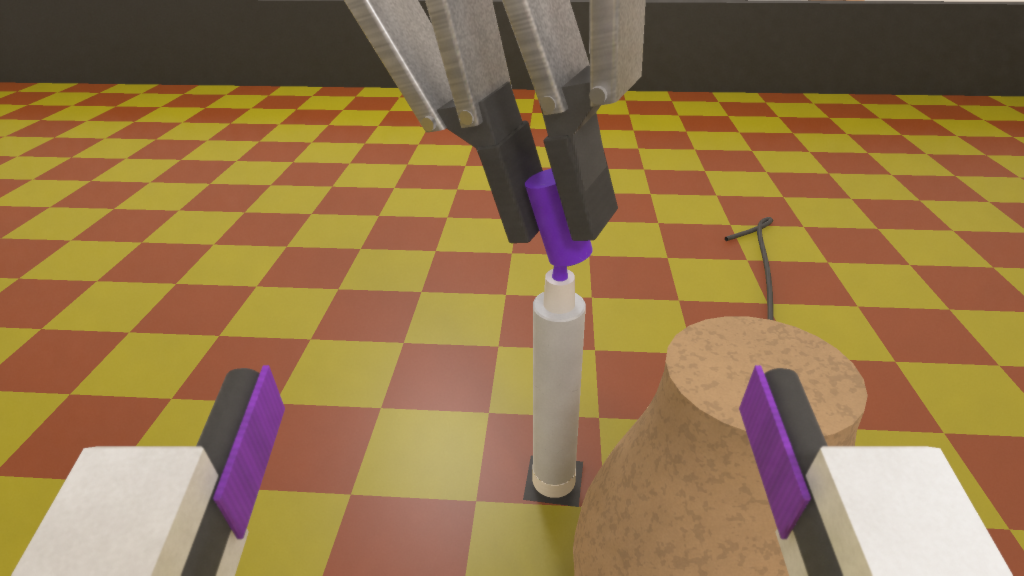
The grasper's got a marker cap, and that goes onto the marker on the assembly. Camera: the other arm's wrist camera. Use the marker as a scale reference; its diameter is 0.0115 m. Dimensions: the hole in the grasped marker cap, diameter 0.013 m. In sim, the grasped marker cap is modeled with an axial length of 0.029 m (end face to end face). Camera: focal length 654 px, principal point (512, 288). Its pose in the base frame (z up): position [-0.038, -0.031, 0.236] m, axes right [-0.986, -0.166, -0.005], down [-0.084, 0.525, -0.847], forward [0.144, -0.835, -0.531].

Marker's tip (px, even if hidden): (560, 257)
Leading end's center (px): (570, 255)
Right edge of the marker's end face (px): (565, 257)
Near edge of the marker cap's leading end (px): (569, 266)
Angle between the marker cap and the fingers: 0 degrees
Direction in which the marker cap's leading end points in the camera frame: [0.30, 0.83, 0.47]
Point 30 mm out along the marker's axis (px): (562, 179)
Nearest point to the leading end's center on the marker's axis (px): (560, 251)
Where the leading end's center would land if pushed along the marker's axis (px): (570, 261)

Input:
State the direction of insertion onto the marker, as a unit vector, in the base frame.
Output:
[0.00, -0.09, -1.00]

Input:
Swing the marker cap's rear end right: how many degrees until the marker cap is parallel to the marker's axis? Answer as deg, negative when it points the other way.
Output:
+17

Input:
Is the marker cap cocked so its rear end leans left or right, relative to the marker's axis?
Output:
Left

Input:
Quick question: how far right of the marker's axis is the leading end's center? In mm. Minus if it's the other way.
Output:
+3.5

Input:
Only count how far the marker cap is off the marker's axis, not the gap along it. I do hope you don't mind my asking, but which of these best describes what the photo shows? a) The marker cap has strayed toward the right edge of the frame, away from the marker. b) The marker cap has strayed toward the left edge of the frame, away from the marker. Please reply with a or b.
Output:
a

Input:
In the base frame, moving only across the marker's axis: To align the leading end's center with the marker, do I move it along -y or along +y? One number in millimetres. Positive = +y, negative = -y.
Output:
-1.8

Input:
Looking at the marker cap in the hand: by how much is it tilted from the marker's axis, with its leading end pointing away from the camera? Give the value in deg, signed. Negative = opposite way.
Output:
-6

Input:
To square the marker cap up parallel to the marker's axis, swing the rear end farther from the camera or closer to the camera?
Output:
Closer

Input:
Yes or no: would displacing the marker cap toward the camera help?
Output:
No
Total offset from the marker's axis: 4.1 mm
